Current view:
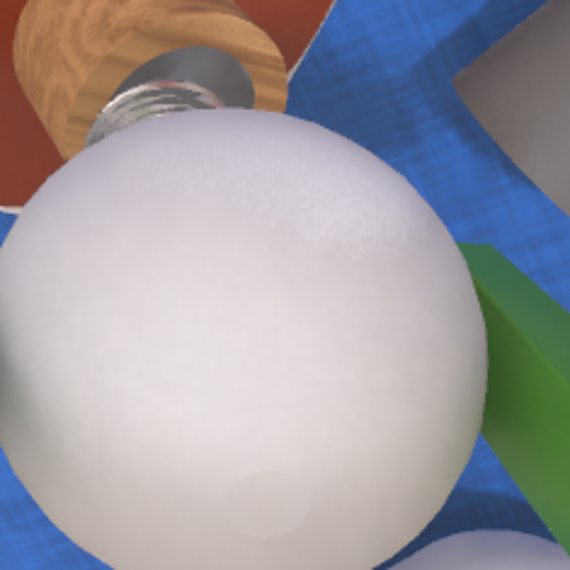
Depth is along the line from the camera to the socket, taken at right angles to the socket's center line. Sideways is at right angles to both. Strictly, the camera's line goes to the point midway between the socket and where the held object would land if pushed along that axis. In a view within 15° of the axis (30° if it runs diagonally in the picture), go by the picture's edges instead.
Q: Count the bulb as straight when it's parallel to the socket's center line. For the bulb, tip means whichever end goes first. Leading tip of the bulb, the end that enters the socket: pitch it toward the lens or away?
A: Toward the lens
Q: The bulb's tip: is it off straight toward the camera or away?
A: Away, by 19.0°.
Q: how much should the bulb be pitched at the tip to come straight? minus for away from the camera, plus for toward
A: +19.0°
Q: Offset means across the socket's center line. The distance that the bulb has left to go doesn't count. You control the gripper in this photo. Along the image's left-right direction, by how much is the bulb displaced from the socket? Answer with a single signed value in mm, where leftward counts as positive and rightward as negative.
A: +5 mm
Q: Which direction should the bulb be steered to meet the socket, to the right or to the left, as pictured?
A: It should be steered to the right.
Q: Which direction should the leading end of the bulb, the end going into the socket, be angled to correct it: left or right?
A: left
